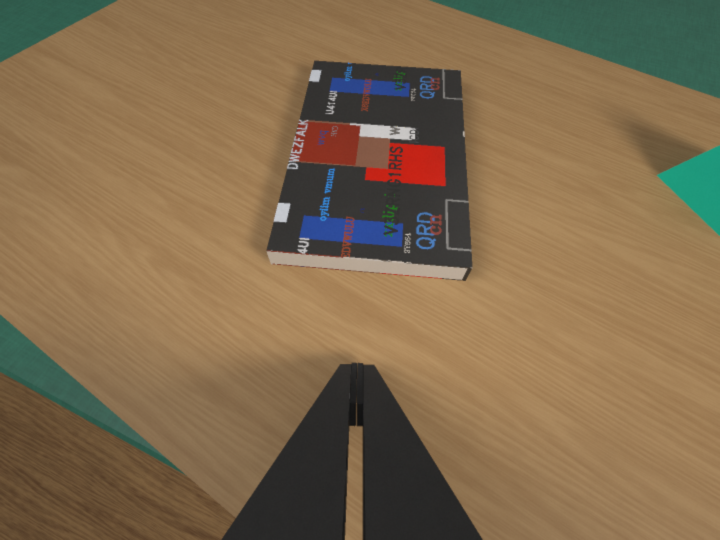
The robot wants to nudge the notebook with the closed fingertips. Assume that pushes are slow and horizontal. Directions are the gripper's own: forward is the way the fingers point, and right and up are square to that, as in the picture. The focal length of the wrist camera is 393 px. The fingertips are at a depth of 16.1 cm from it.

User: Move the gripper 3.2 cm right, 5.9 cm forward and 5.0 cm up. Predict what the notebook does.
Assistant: It slides, and turns counterclockwise by about 10° (seen from above).
